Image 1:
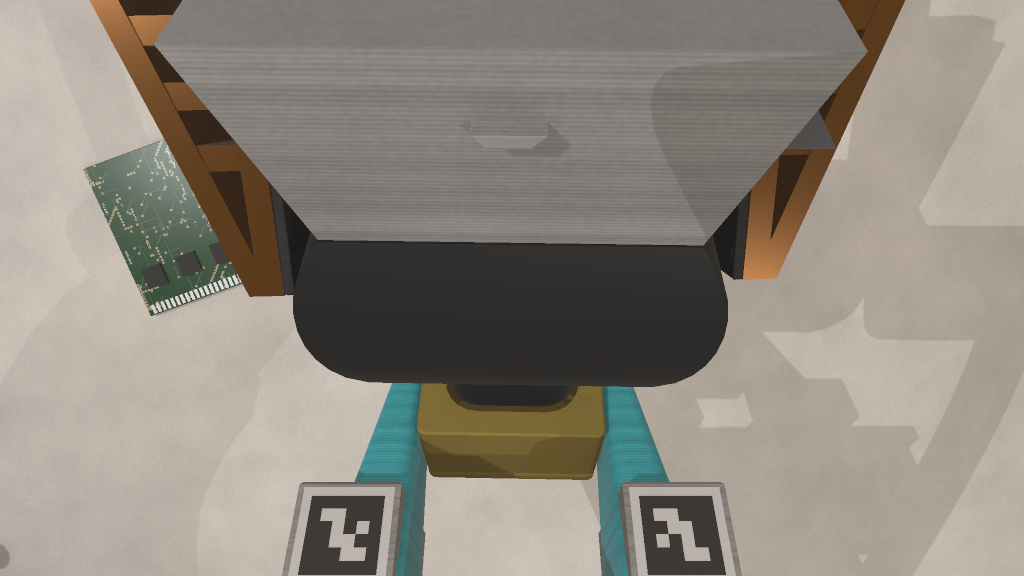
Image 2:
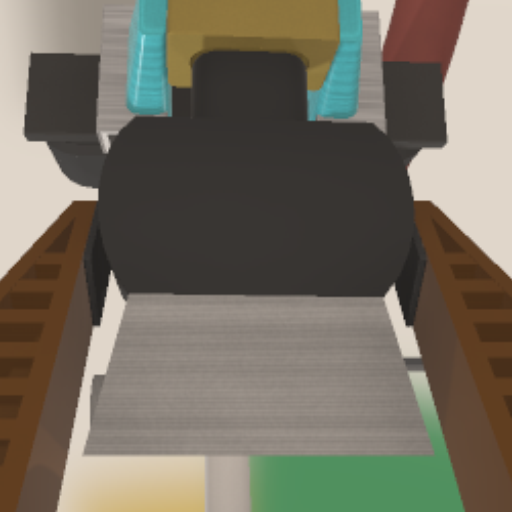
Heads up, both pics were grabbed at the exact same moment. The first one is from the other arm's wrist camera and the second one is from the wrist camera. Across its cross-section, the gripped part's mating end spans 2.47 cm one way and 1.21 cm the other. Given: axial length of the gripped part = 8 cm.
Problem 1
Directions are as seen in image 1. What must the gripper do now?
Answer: It's lined up and straight, so push it straight in.

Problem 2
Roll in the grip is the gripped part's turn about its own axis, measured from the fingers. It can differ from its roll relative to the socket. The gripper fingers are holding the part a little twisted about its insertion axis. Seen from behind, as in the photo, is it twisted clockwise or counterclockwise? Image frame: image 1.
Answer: Clockwise

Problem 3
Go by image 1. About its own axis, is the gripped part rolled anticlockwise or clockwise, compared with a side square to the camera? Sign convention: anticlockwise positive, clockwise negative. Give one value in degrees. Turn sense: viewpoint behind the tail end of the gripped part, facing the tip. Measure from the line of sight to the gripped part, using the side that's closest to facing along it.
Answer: -1.1
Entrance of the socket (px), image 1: (512, 380)
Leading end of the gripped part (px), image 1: (511, 379)
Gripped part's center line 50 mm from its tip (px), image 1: (511, 195)
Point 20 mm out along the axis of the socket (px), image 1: (512, 323)
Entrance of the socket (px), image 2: (249, 64)
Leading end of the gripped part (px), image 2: (249, 64)
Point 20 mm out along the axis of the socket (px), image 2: (250, 150)
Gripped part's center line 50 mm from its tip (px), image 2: (251, 293)
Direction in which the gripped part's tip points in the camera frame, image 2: [0.00, -0.95, 0.32]
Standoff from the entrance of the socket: 0.2 mm
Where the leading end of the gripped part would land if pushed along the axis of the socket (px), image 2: (249, 64)
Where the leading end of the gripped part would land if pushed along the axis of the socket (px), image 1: (511, 379)
